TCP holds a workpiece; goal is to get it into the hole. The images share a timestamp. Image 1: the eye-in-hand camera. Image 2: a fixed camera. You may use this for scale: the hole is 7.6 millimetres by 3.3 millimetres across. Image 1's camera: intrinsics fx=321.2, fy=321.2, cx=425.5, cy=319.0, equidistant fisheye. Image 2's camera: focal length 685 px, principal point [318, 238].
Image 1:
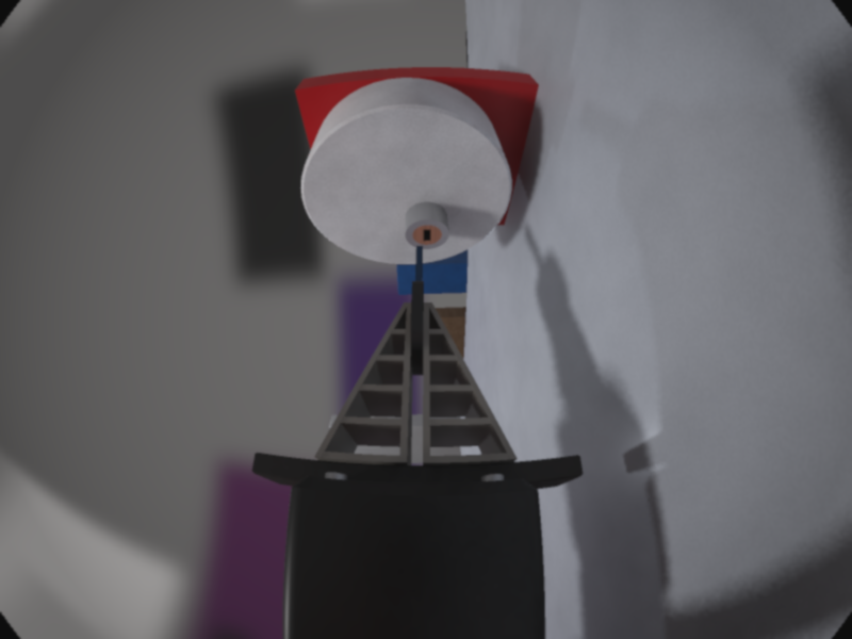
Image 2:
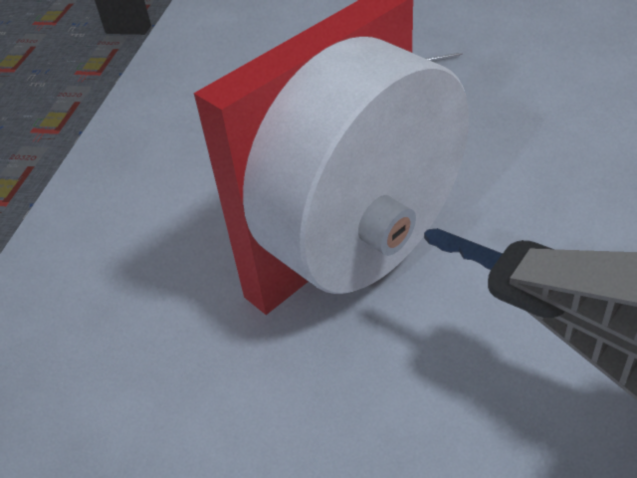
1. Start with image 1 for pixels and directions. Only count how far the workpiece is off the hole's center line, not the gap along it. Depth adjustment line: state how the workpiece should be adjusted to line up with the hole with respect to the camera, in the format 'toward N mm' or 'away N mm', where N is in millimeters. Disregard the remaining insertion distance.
away 3 mm

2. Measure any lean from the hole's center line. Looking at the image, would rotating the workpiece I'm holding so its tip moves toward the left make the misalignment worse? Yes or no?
No

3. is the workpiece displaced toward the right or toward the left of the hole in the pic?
toward the left

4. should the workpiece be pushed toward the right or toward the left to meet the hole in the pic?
toward the right

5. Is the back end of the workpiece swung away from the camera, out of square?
No
